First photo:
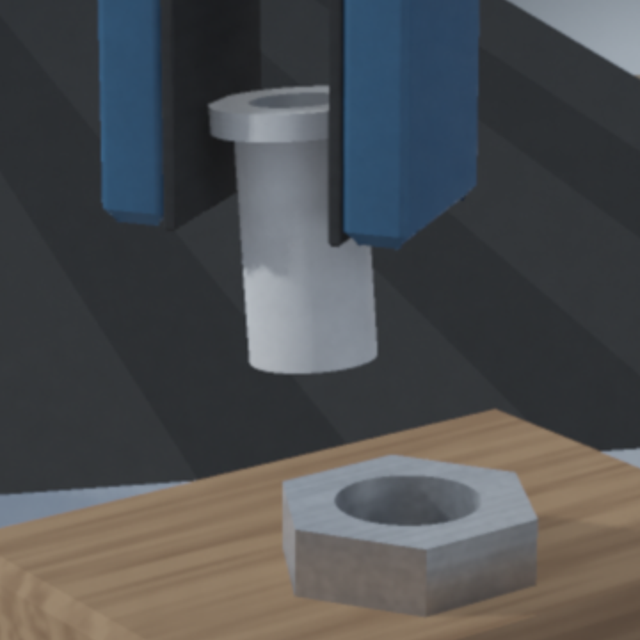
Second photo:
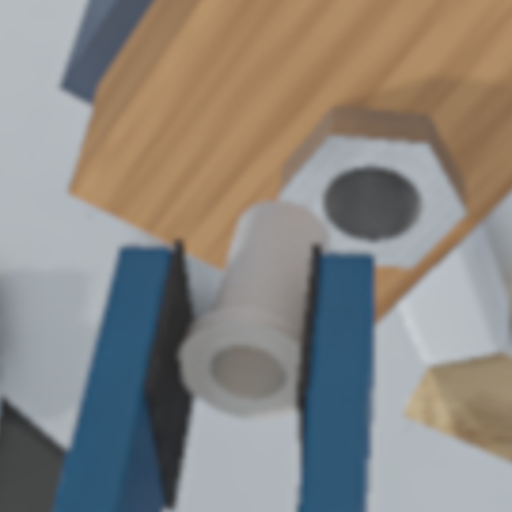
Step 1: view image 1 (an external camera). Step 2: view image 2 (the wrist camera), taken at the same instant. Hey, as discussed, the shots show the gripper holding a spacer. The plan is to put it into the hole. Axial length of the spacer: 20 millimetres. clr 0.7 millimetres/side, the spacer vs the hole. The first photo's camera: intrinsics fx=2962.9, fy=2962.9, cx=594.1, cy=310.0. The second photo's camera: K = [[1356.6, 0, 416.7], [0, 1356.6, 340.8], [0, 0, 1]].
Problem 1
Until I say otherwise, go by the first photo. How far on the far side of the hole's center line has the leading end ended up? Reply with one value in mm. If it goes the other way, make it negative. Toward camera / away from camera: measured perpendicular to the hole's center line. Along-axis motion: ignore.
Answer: 6.0
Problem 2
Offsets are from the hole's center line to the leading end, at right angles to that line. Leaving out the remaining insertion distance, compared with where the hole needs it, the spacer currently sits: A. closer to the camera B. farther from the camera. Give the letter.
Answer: B
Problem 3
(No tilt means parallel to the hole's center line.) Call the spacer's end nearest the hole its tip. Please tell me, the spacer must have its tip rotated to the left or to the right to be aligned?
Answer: To the left.
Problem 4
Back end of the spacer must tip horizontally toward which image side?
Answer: Right
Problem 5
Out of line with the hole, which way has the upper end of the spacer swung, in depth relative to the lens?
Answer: Away from the lens
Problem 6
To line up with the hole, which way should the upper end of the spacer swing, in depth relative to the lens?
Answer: Toward the lens
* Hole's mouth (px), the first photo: (408, 500)
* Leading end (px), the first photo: (313, 357)
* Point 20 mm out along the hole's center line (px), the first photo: (410, 240)
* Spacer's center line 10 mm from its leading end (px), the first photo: (305, 227)
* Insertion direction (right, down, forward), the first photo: [-0.03, 0.96, 0.28]
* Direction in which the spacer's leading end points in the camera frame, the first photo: [0.04, 0.97, 0.23]
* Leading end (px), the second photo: (284, 236)
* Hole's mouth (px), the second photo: (372, 204)
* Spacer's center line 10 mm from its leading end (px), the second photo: (266, 302)
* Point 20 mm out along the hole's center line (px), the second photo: (363, 338)
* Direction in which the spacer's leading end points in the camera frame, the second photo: [0.10, -0.70, 0.71]
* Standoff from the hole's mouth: 9.2 mm
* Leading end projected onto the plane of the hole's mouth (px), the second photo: (291, 178)
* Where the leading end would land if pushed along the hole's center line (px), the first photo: (313, 472)
